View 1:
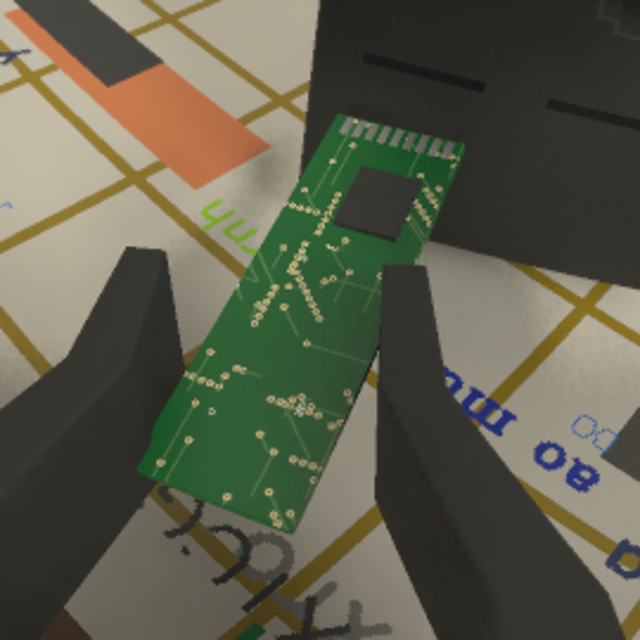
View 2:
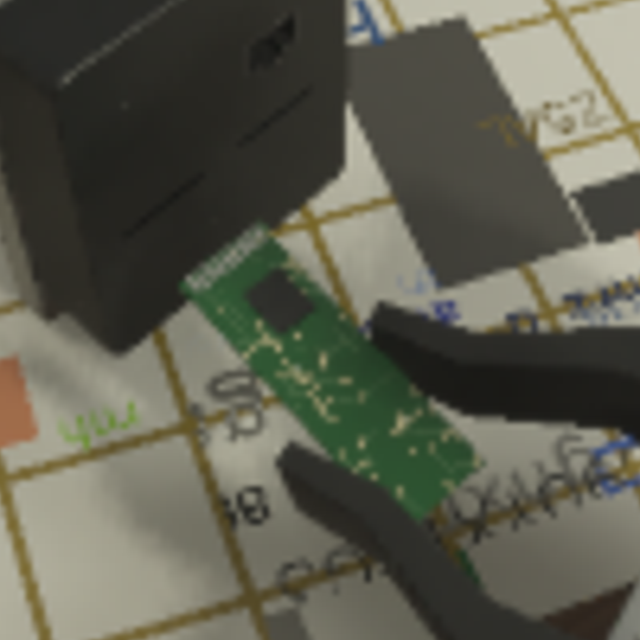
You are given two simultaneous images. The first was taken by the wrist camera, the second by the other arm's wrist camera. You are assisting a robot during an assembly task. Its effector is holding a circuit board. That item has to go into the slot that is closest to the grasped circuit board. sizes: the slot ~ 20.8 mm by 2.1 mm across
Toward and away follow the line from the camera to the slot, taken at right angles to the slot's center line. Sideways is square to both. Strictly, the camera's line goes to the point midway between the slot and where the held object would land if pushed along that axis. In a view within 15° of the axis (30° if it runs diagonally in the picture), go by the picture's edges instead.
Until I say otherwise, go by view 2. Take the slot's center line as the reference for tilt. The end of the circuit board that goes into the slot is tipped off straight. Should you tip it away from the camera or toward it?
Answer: away
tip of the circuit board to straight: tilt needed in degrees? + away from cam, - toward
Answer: +5°
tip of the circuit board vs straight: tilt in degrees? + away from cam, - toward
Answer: -5°
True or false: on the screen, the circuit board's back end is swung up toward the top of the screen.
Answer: False
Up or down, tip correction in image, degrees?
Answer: Down 8°
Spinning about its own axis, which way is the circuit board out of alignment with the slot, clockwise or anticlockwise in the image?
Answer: It's out anticlockwise.
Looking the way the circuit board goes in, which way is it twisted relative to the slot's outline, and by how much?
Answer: Counterclockwise, 7°
